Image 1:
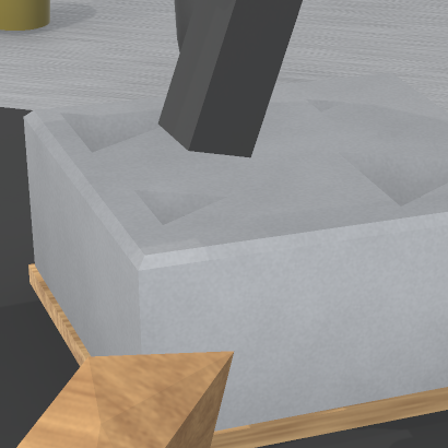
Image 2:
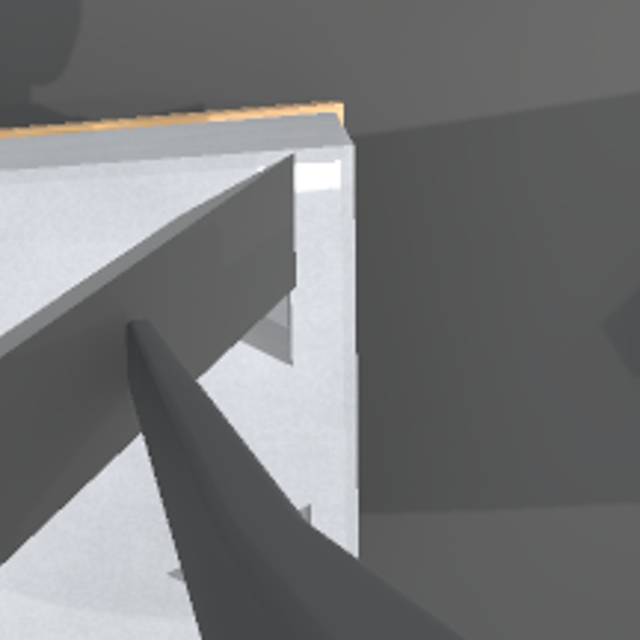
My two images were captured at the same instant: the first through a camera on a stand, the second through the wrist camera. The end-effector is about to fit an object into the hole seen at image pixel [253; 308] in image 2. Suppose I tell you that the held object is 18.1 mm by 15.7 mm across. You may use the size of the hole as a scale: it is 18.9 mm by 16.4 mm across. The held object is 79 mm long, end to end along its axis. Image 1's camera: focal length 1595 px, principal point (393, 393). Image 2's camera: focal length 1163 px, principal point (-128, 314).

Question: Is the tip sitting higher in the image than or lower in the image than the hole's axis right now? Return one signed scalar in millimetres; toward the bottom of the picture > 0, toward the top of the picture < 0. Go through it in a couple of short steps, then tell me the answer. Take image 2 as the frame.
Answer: Tip at (255, 218), hole at (253, 308)
Gap along the axis ≈ 18.6 mm
Pushed straight in, it lands at (254, 191)
Its miss has a component of 116.8 px toward the top of the picture
Scale that way ≈ 6.52 px/mm
Offset = 116.8 / 6.52 = 17.9 mm
Answer: -17.9
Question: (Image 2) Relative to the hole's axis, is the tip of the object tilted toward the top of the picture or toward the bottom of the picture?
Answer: Up
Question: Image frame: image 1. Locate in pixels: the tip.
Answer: (199, 144)
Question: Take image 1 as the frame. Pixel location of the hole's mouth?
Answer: (174, 203)
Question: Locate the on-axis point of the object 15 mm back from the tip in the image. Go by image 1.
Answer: (224, 64)
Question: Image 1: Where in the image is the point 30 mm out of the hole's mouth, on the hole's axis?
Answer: (170, 53)
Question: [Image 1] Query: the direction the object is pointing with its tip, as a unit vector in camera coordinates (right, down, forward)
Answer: [-0.33, 0.90, 0.27]
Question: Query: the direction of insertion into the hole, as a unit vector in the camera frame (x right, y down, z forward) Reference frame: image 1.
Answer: [-0.04, 0.87, 0.48]
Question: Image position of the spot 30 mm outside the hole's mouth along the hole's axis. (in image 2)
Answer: (254, 375)
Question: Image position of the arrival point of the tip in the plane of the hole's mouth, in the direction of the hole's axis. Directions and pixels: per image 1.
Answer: (201, 239)
